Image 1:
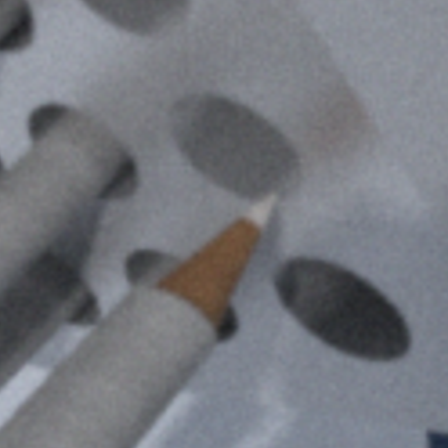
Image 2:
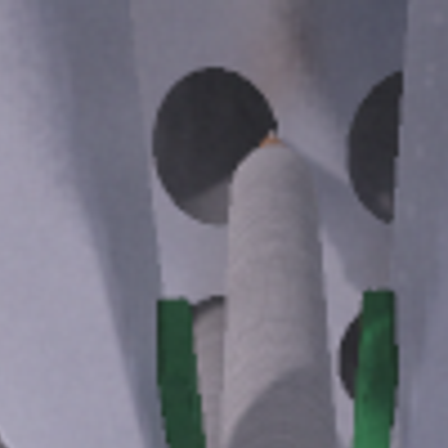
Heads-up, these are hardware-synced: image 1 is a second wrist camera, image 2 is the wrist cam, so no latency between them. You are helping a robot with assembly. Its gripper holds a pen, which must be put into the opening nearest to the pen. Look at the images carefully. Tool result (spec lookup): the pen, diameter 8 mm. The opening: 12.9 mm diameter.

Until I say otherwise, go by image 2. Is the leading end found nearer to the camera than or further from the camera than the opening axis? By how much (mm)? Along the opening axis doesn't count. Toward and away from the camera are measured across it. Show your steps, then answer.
Image 2: leading end at [272, 137], opening at [216, 150]
Image 1: leading end at [273, 197], opening at [233, 148]
Let g be the gap along the axis, d the offset away from image 2's camera, and s the offset to the right in image 2
s ≈ 5.4 mm
In image 2 it looks -2.0 mm out along the axis: 0.32 g + 0.94 d - 0.05 s = -2.0
In image 1 it looks 1.3 mm out along the axis: 0.83 g + 0.43 d + 0.36 s = 1.3
Solving: g = 0.2 mm, d = -1.9 mm
Answer: nearer, 1.9 mm
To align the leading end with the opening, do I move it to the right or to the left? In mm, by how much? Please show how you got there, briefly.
Leading end at [272, 137], opening at [216, 150]
Gap along the axis ≈ 0.2 mm
Pushed straight in, it lands at [272, 136]
Its miss has a component of 54.4 px to the right
Scale that way ≈ 10.11 px/mm
Offset = 54.4 / 10.11 = 5.4 mm
Answer: left, 5.4 mm
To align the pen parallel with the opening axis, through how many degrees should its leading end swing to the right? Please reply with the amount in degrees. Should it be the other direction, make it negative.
1
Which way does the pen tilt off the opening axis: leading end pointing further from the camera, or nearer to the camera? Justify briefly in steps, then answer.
Leading end at [272, 137]
50 mm back along its center line: [277, 371]
If it were straight, that would be at [256, 405]
The difference has a component of 36.6 px nearer to the camera
At about 14.03 px/mm, that's 36.6 / 14.03 = 2.6 mm
Its tail end leans asin(2.6 / 50) = 3° that way, so its leading end points further from the camera
Answer: further
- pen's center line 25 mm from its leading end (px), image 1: [118, 388]
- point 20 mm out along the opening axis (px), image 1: [96, 292]
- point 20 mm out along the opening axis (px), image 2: [205, 241]
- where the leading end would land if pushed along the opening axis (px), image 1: [275, 195]
